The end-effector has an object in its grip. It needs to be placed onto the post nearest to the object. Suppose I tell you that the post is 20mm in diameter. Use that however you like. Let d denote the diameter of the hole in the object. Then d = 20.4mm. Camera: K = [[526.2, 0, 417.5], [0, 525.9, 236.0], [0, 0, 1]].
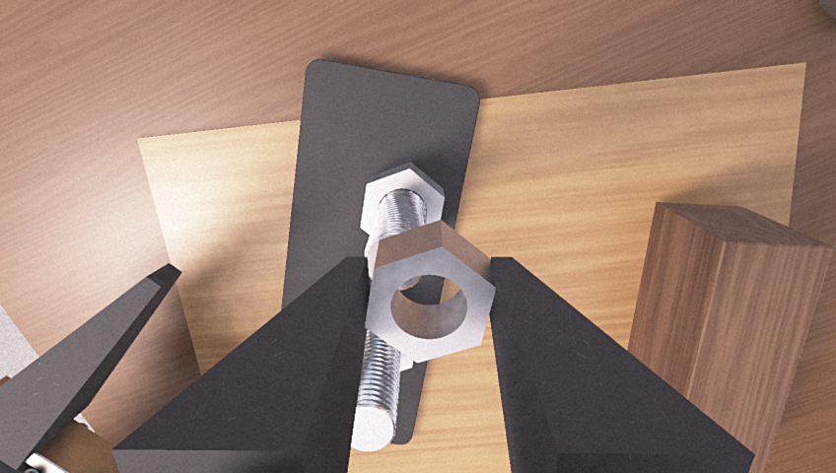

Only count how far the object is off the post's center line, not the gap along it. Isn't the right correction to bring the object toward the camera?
Yes
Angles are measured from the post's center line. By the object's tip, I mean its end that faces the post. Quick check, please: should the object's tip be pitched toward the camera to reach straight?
No
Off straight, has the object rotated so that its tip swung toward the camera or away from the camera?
Toward the camera
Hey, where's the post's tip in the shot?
(395, 262)
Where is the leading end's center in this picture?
(429, 275)
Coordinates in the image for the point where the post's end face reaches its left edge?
(365, 260)
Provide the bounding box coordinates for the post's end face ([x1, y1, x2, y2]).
[365, 234, 424, 289]
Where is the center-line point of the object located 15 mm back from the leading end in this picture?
(429, 303)
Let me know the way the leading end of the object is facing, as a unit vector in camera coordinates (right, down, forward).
[0.02, -0.43, 0.90]
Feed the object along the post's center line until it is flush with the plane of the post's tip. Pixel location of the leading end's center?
(428, 266)
